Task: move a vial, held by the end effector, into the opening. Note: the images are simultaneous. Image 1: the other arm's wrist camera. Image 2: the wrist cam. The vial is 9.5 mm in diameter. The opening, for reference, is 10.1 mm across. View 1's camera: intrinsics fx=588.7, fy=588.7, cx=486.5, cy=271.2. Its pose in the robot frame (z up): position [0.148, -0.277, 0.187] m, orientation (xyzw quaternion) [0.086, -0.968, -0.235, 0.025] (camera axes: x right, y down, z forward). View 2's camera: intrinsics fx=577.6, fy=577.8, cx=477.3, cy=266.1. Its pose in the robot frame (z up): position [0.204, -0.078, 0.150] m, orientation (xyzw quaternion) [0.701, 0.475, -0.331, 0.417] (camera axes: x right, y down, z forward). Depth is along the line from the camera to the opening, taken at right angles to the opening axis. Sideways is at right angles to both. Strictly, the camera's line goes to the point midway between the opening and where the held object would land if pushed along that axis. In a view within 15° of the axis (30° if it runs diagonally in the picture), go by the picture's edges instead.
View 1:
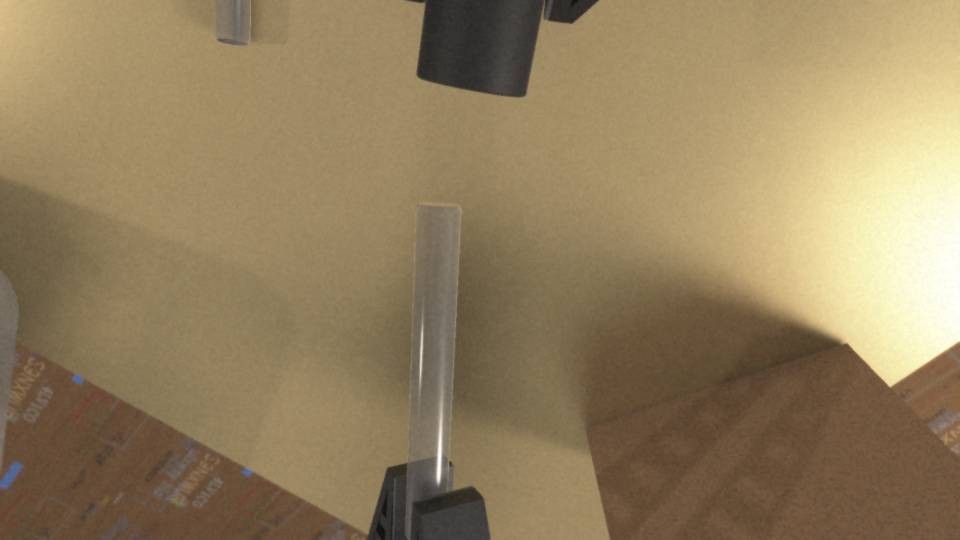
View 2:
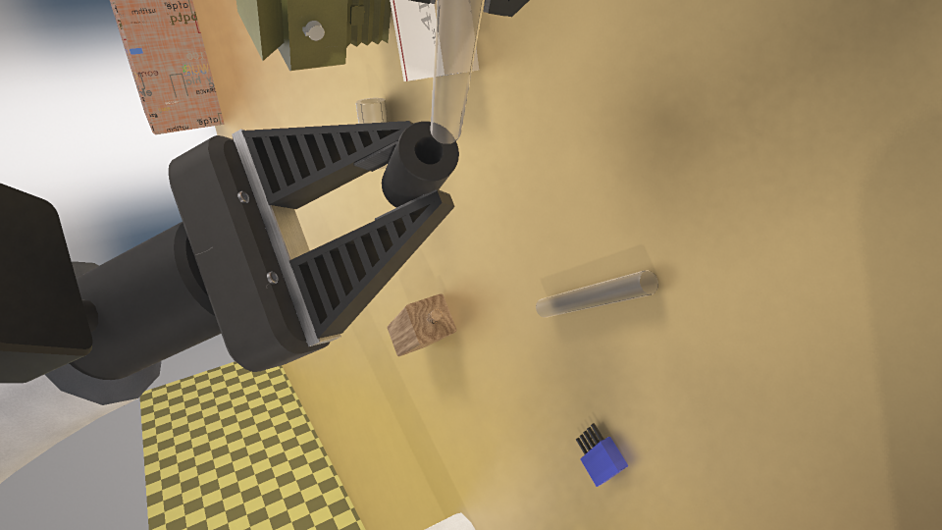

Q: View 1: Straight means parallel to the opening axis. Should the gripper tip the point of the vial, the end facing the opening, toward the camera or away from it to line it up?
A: Toward the camera

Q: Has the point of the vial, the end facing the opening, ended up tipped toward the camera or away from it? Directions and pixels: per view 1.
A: Away from it
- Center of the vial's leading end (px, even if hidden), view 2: (445, 131)

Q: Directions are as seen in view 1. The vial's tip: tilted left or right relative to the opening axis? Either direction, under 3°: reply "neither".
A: Left

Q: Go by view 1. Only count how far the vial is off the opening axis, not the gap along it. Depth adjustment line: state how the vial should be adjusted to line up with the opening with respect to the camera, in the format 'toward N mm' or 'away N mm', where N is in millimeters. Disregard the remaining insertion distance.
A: away 1.0 mm

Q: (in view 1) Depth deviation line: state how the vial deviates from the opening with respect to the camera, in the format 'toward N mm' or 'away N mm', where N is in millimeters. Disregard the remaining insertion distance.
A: toward 1.0 mm
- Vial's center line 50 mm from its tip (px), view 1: (429, 424)
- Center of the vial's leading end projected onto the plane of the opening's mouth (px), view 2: (428, 158)
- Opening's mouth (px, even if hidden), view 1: (471, 86)
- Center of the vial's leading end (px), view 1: (438, 204)
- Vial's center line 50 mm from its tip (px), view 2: (457, 29)
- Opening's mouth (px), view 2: (428, 150)
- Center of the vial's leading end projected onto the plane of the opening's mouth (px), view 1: (457, 84)
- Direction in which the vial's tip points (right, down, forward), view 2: [-0.10, 0.23, 0.97]
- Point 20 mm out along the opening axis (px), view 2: (442, 127)
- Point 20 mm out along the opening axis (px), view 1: (455, 185)

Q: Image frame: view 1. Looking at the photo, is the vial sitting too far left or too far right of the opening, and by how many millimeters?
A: Too far left, 2.8 mm
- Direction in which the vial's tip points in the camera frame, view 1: [0.06, -0.98, -0.20]
